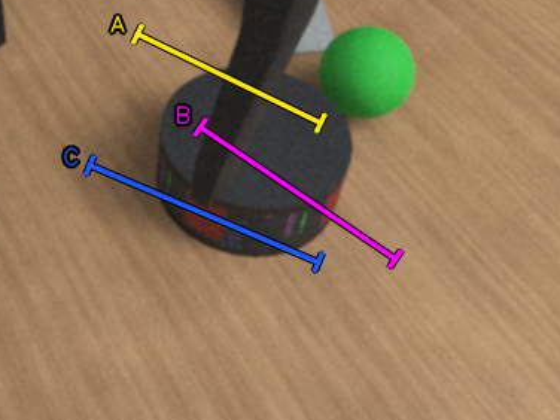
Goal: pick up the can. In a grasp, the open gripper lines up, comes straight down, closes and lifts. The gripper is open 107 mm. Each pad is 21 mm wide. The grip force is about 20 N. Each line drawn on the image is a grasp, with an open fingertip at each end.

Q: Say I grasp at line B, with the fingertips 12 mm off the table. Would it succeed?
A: No.
